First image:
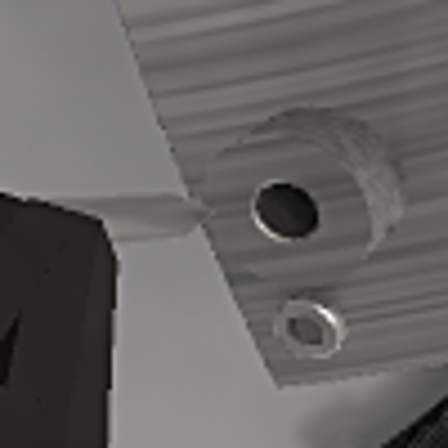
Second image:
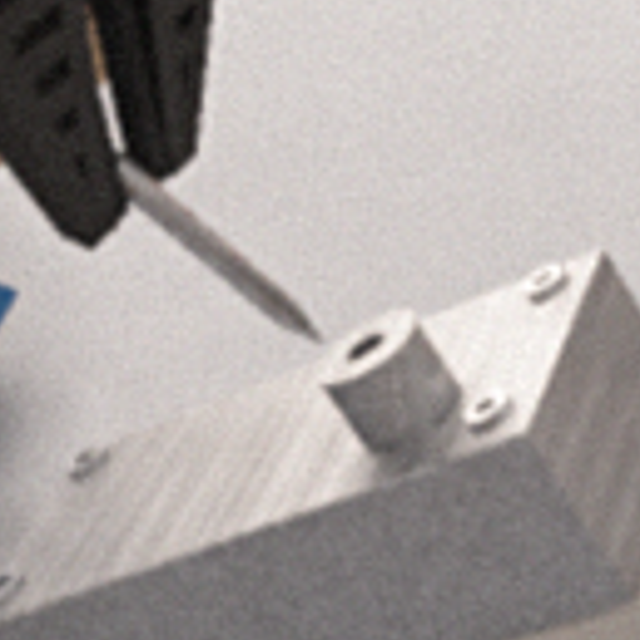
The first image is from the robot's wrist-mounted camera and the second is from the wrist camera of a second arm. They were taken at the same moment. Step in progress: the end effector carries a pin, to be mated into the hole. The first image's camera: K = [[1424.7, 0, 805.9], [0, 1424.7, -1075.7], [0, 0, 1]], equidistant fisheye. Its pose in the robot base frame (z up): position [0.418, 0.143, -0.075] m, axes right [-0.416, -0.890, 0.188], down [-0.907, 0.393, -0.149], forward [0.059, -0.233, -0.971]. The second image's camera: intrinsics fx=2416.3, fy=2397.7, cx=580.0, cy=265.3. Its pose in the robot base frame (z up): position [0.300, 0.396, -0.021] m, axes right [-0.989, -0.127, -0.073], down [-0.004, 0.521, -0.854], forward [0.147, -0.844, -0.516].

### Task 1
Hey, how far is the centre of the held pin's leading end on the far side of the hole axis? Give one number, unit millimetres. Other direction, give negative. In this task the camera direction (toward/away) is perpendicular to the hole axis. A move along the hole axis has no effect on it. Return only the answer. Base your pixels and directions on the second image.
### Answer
-2
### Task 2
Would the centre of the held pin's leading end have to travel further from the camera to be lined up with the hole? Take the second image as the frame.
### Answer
Yes
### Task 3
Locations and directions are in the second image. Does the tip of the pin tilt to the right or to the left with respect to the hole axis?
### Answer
Right
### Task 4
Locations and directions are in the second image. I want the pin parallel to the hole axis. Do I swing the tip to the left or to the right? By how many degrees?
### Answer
Left, 15 degrees
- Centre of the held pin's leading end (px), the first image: (211, 212)
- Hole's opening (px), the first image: (285, 212)
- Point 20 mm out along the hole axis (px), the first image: (176, 298)
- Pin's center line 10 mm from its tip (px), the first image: (126, 219)
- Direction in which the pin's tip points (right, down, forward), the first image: [0.16, 0.68, 0.72]
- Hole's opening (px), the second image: (365, 346)
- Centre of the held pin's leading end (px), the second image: (322, 342)
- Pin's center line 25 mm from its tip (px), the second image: (135, 185)
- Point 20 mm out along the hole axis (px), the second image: (260, 193)
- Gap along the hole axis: 4 mm
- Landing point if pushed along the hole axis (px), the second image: (341, 370)
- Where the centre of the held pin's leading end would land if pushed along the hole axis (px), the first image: (230, 198)
